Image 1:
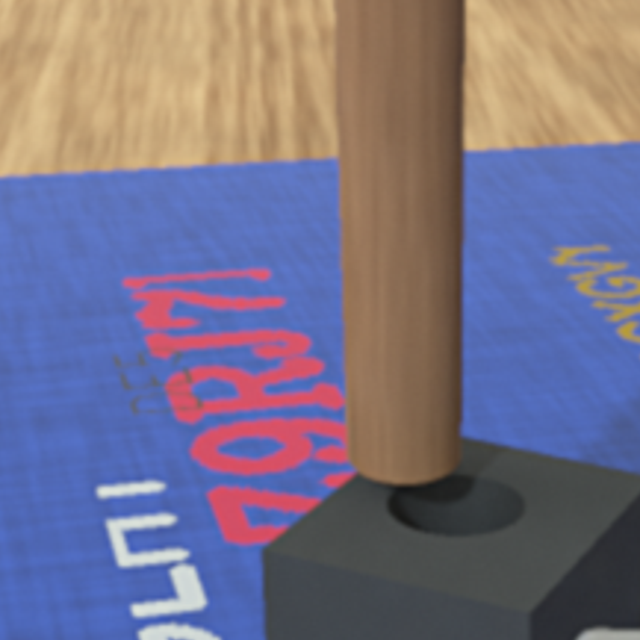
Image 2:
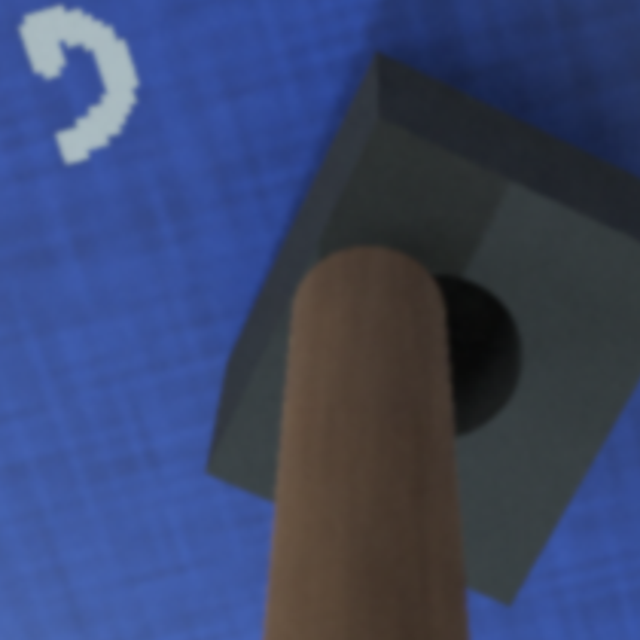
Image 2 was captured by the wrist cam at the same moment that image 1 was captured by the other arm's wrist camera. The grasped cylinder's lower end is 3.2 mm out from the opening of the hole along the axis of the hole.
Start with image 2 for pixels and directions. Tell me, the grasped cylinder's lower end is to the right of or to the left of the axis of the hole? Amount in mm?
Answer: Left, 5 mm
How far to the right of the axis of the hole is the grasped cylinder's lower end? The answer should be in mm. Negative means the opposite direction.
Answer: -5
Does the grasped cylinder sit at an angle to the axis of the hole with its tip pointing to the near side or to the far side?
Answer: Near side
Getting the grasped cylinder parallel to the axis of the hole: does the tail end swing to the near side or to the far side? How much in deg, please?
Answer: Near side, 6 deg
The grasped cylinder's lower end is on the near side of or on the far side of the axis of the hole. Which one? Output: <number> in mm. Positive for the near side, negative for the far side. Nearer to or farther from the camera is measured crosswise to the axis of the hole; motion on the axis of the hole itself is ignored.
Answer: 5
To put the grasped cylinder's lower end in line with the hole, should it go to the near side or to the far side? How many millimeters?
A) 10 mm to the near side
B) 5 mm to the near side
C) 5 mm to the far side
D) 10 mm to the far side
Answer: C
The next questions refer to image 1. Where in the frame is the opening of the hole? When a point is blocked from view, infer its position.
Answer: [456, 504]
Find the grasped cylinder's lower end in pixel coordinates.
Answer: [404, 453]
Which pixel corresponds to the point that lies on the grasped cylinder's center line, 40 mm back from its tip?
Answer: [400, 40]
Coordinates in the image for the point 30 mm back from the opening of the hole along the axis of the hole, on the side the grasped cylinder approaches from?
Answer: [459, 194]
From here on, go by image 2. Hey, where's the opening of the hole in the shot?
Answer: [434, 358]
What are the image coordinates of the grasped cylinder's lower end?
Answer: [368, 317]
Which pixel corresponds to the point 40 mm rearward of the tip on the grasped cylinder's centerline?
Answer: [366, 623]
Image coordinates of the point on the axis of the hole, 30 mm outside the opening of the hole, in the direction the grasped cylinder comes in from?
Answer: [452, 527]
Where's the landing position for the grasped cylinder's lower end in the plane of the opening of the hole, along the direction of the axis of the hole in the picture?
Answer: [368, 303]
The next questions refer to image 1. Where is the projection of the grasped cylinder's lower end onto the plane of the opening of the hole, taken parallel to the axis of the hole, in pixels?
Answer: [404, 484]
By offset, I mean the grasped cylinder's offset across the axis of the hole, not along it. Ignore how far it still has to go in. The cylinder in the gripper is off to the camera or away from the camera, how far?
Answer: Away from the camera, 4 mm.
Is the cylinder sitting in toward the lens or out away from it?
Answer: out
